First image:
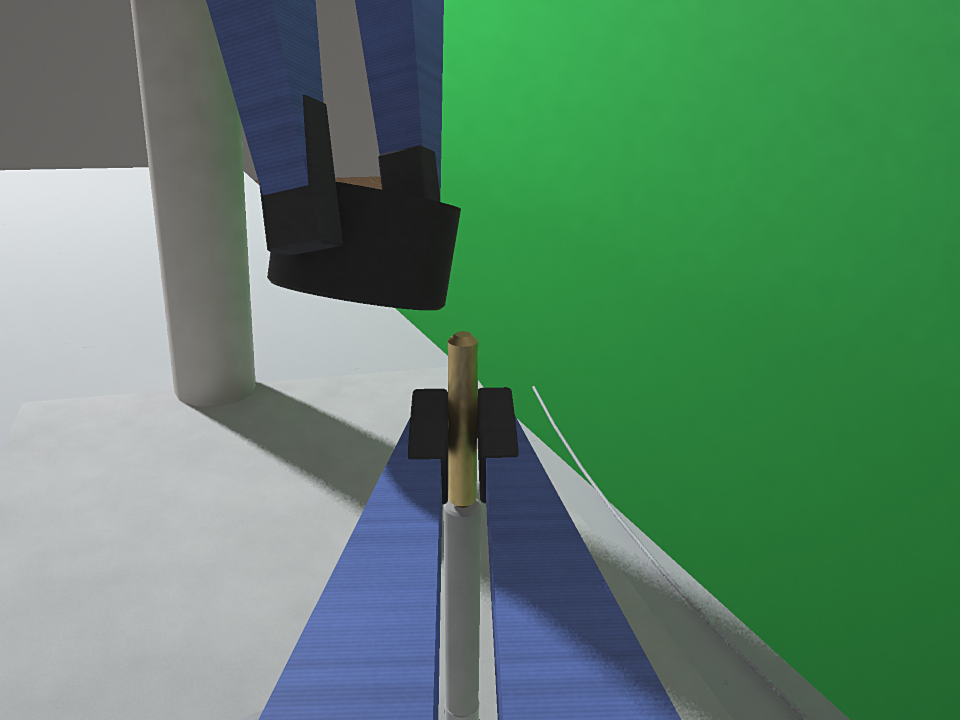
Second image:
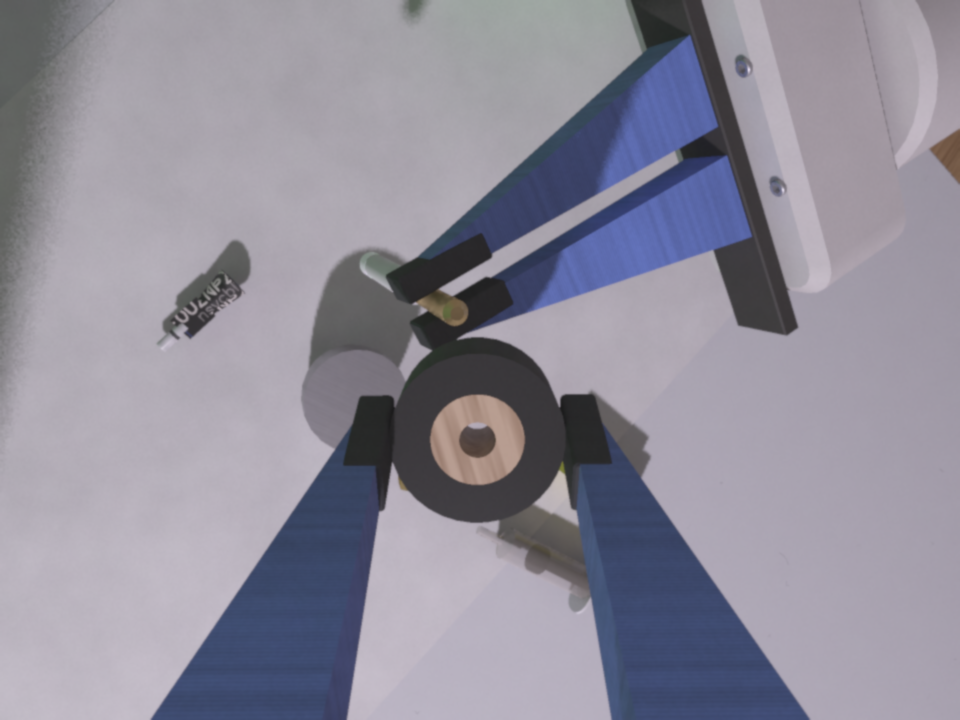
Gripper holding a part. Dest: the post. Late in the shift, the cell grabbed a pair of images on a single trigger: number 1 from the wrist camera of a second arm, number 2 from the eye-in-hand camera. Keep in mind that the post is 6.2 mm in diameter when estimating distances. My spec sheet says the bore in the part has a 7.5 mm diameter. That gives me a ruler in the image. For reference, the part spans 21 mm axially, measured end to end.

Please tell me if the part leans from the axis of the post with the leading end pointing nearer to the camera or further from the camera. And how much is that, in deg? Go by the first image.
15° nearer
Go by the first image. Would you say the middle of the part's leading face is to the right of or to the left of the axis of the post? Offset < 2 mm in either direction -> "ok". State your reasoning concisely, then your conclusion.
Leading end at (357, 295), post at (463, 334)
Gap along the axis ≈ 5.8 mm
Pushed straight on, it lands at (358, 321)
Its miss has a component of 103.7 px to the left
Scale that way ≈ 4.93 px/mm
Offset = 103.7 / 4.93 = 21.0 mm
=> Left
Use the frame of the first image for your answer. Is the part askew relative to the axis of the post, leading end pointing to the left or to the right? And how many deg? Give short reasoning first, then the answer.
Leading end at (357, 295)
20 mm back along its center line: (372, 196)
If it were straight, that would be at (351, 196)
The difference has a component of 18.8 px to the right
At about 5.12 px/mm, that's 18.8 / 5.12 = 3.7 mm
Its rear end leans asin(3.7 / 20) = 11° that way, so its leading end points to the left
=> 11° left
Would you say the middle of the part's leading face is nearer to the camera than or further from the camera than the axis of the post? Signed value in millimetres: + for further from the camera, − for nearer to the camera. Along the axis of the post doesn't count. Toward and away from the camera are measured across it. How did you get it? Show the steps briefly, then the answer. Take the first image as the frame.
The first image: leading end at (357, 295), post at (463, 334)
The second image: leading end at (477, 413), post at (457, 313)
Let g be the gap along the axis, d the offset away from the first image's camera, and s the offset to the right in the first image
s ≈ -21.0 mm
In the first image it looks 7.9 mm out along the axis: 0.93 g + 0.37 d + 0.03 s = 7.9
In the second image it looks 17.5 mm across the axis (down is positive): 0.88 d - 0.48 s = 17.5
Solving: g = 5.8 mm, d = 8.4 mm
=> 8.4
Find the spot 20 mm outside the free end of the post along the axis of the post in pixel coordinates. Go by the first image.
(463, 235)
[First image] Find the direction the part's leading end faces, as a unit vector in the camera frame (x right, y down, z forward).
[-0.17, 0.98, 0.14]
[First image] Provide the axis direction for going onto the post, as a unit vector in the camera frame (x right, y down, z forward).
[-0.01, 0.91, 0.40]
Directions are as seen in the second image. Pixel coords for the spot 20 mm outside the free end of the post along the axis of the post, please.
(484, 329)
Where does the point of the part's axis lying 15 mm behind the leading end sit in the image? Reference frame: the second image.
(477, 432)
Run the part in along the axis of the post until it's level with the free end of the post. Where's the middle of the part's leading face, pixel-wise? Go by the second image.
(469, 406)
